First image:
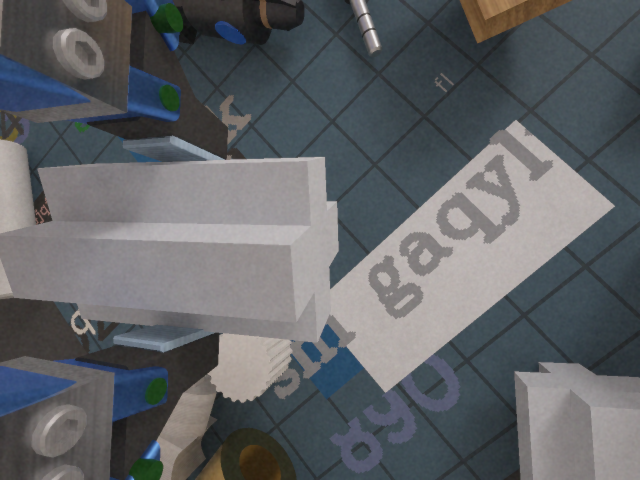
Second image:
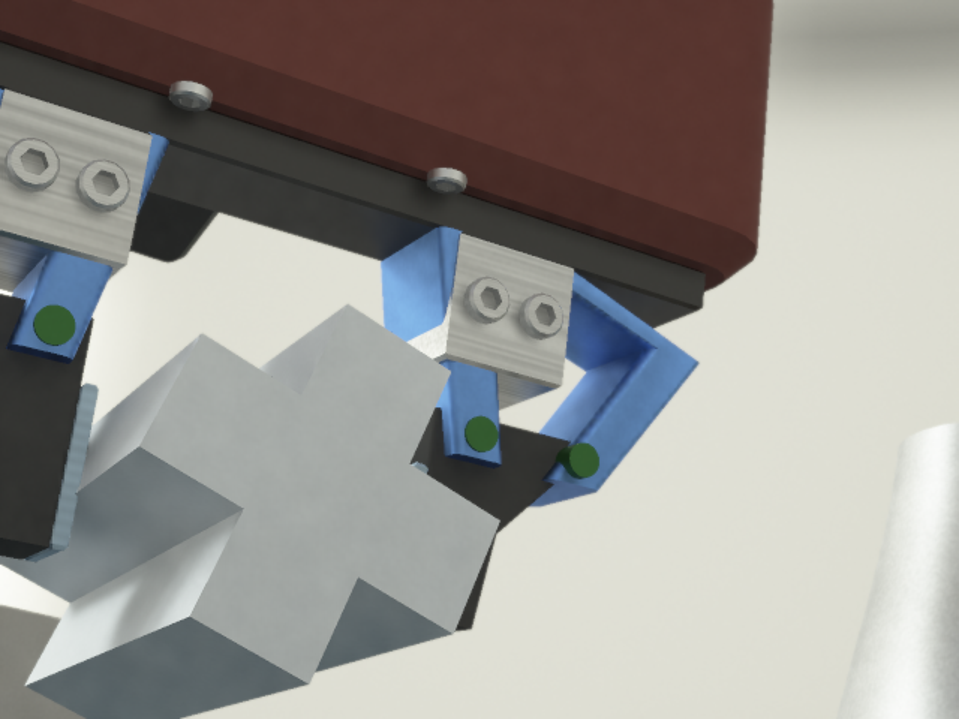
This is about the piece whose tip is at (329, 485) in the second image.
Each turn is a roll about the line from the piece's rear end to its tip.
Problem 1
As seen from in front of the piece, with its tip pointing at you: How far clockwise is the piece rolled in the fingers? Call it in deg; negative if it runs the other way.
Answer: +18.8

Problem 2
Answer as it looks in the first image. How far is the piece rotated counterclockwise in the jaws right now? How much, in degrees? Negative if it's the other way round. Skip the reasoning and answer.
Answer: +18.8

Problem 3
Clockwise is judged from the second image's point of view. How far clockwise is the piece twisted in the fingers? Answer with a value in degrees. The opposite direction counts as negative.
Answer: +18.8

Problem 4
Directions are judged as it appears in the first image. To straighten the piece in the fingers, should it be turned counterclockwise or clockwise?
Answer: clockwise
